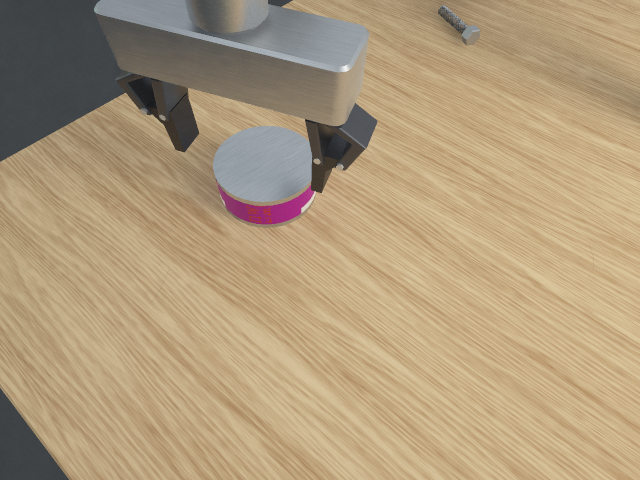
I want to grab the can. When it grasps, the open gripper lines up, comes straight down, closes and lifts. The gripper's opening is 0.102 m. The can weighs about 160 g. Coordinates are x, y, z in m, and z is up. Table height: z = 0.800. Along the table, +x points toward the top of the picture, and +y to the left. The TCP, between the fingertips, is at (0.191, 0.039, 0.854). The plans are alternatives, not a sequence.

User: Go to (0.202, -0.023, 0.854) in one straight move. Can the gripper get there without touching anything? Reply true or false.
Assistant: true

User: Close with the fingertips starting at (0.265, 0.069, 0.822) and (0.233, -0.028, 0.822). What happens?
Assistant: It slips out as the fingers close.

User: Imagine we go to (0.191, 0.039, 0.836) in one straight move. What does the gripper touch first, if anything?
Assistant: Nothing
